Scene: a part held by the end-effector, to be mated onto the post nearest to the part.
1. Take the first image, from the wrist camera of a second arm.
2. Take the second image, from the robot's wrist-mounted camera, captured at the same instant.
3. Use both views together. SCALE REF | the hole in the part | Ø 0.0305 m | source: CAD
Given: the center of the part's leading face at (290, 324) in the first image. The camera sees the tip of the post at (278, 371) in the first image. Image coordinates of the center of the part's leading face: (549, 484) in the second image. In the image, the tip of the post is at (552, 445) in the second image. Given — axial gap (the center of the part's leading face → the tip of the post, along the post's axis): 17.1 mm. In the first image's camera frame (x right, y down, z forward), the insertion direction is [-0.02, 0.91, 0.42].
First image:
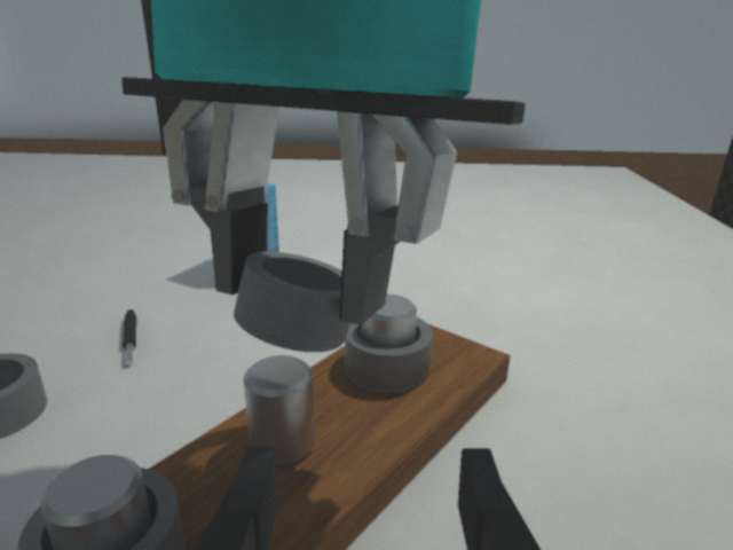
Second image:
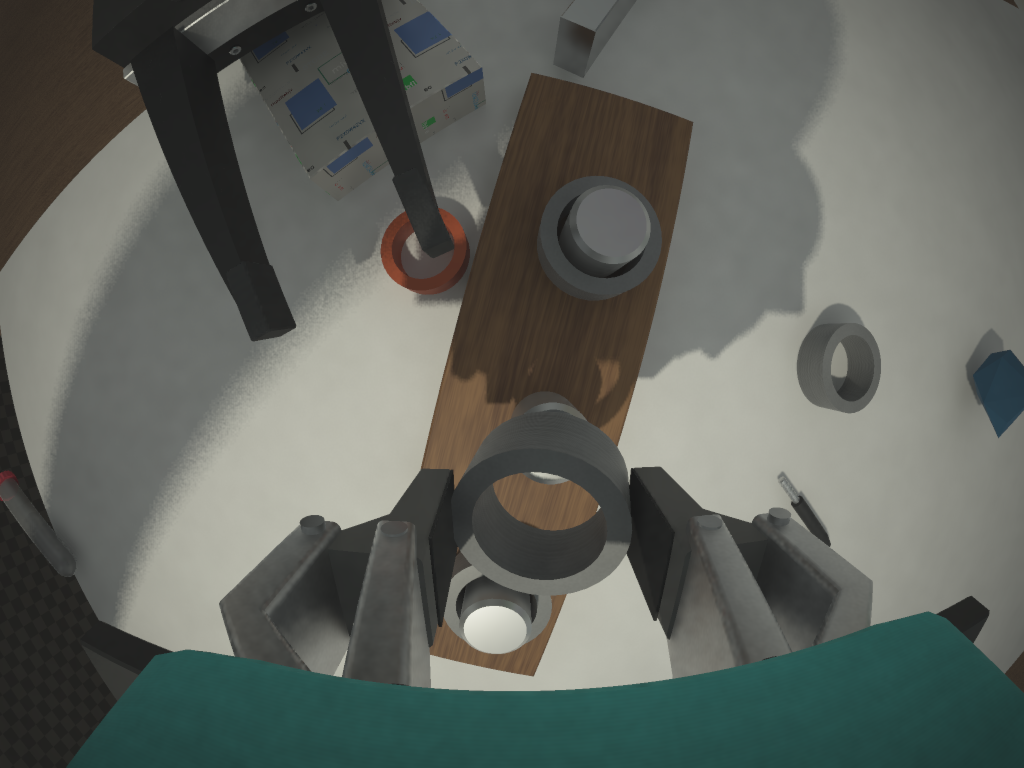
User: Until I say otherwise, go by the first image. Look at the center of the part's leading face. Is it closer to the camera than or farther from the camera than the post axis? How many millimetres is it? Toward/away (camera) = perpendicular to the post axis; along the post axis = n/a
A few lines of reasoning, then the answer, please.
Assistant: The first image: leading end at (290, 324), post at (278, 371)
The second image: leading end at (549, 484), post at (552, 445)
Let g be the gap along the axis, d the offset away from the first image's camera, and s the offset to the right in the first image
s ≈ 5.4 mm
In the first image it looks 16.3 mm out along the axis: 0.82 g + 0.57 d - 0.01 s = 16.3
In the second image it looks 9.1 mm out along the axis: 0.25 g + 0.95 d + 0.2 s = 9.1
Solving: g = 17.2 mm, d = 3.9 mm
Answer: Farther, 3.9 mm
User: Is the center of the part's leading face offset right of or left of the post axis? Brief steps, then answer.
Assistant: Leading end at (290, 324), post at (278, 371)
Gap along the axis ≈ 17.1 mm
Pushed straight on, it lands at (292, 364)
Its miss has a component of 14.8 px right
Scale that way ≈ 2.72 px/mm
Offset = 14.8 / 2.72 = 5.4 mm
Answer: Right
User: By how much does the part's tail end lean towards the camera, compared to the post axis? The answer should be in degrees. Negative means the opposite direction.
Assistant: -5
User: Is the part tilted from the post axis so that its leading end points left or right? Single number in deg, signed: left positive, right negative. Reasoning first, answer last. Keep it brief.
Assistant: Leading end at (290, 324)
20 mm back along its center line: (304, 274)
If it were straight, that would be at (287, 274)
The difference has a component of 16.4 px right
At about 2.87 px/mm, that's 16.4 / 2.87 = 5.7 mm
Its tail end leans asin(5.7 / 20) = 17° that way, so its leading end points left
Answer: 17
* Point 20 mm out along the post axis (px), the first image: (275, 324)
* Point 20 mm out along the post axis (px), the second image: (559, 463)
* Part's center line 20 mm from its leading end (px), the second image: (538, 530)
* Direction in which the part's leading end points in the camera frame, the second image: [0.19, -0.31, 0.93]
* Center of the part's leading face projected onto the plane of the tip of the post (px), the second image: (544, 466)
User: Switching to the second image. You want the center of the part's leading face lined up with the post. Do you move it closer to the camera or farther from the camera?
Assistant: Closer
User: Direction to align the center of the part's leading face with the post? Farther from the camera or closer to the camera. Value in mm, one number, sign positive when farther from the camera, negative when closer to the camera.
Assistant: -5.3
